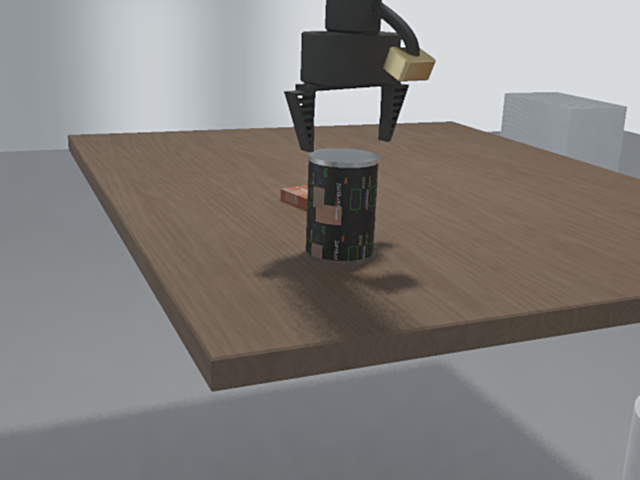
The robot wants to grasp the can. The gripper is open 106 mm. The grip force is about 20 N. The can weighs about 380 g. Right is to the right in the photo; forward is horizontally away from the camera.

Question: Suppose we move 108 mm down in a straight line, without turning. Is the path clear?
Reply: No.
